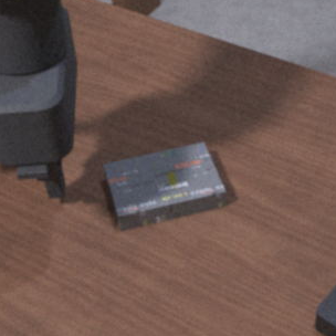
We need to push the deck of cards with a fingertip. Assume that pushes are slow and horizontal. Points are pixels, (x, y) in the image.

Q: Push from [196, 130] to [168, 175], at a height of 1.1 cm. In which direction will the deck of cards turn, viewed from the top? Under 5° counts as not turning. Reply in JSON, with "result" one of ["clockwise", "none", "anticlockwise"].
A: {"result": "clockwise"}
